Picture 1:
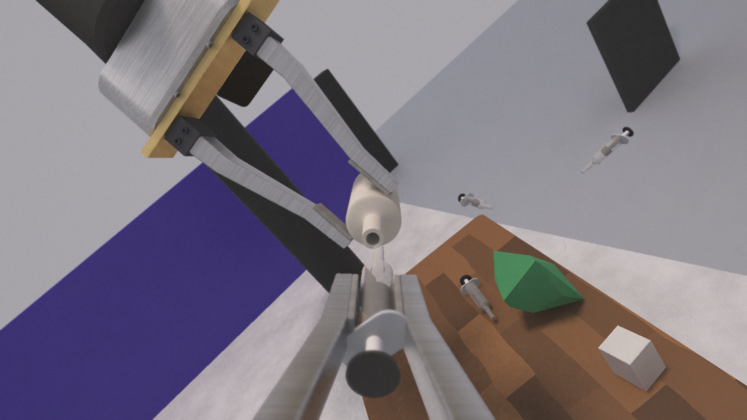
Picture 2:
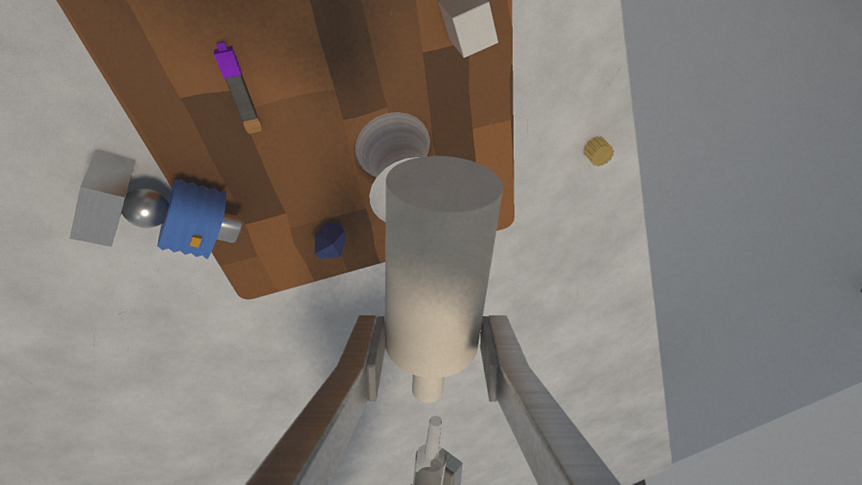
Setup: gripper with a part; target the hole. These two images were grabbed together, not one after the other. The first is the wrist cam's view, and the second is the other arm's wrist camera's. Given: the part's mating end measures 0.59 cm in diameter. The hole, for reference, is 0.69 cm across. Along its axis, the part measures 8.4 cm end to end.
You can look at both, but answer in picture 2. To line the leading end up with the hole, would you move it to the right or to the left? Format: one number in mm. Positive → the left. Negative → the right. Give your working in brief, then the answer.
Leading end at (435, 421), hole at (427, 389)
Gap along the axis ≈ 18.6 mm
Pushed straight in, it lands at (438, 389)
Its miss has a component of 11.5 px to the right
Scale that way ≈ 2.77 px/mm
Offset = 11.5 / 2.77 = 4.2 mm
So: 4.2
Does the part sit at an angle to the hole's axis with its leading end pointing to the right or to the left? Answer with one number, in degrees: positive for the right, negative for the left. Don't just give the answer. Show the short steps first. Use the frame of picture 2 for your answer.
Leading end at (435, 421)
30 mm back along its center line: (430, 465)
If it were straight, that would be at (431, 465)
The difference has a component of 1.1 px to the left
At about 2.4 px/mm, that's 1.1 / 2.4 = 0.5 mm
Its back end leans asin(0.5 / 30) = 1° that way, so its leading end points to the right
So: 1
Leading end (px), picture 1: (378, 248)
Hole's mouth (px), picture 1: (372, 238)
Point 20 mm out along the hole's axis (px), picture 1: (372, 256)
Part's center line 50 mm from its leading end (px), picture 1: (375, 309)
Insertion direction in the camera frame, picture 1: [0.02, -0.33, 0.94]
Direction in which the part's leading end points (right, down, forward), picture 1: [0.03, -0.34, 0.94]
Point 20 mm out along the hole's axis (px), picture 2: (424, 423)
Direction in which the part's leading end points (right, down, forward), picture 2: [0.07, -0.82, -0.57]
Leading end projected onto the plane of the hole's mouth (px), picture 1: (378, 233)
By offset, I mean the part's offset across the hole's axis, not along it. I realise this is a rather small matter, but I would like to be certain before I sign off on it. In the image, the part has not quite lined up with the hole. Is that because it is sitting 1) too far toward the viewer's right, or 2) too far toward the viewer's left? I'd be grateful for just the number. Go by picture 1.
1
